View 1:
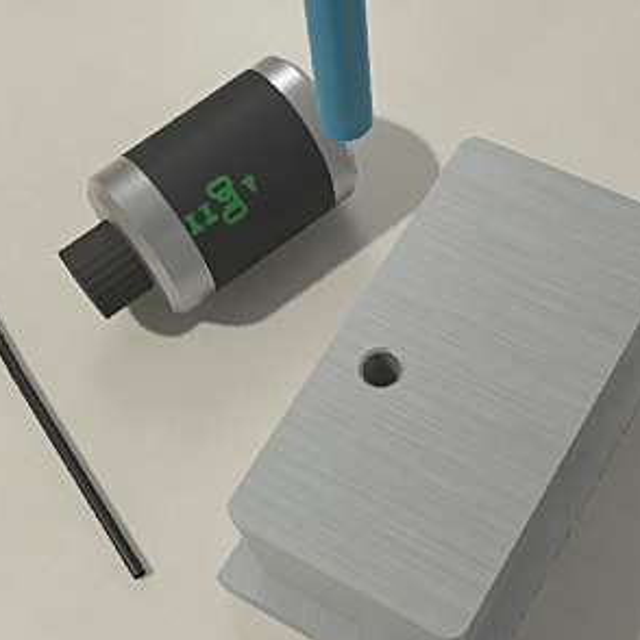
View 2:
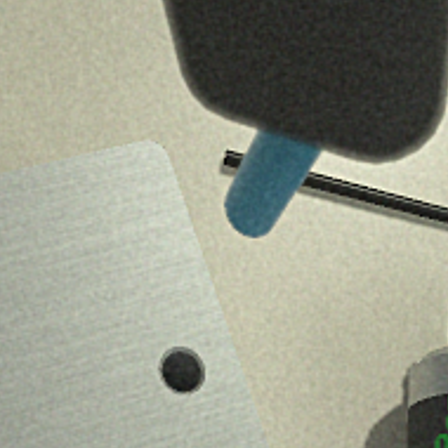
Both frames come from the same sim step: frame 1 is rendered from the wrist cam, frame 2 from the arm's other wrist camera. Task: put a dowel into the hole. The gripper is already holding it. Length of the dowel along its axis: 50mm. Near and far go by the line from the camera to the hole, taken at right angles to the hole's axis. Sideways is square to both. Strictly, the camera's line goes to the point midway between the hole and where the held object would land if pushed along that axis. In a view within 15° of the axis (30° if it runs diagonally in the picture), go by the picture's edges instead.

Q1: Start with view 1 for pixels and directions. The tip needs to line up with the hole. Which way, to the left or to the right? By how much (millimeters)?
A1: Right, 0.9 mm
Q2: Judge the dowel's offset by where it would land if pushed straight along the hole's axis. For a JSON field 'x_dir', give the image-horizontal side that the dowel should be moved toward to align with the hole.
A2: right
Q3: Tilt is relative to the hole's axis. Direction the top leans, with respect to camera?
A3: Away from the camera.
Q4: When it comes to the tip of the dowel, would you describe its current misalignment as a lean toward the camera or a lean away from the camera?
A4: Toward
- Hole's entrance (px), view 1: [381, 367]
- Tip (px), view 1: [346, 120]
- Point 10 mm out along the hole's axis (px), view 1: [378, 337]
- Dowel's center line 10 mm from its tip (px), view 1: [338, 43]
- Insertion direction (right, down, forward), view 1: [0.10, 0.32, 0.94]
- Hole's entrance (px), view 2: [182, 370]
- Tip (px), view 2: [251, 208]
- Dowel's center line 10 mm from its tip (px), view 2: [274, 167]
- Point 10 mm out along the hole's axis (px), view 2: [189, 352]
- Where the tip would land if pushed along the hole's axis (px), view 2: [184, 365]
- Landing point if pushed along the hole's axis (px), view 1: [375, 369]
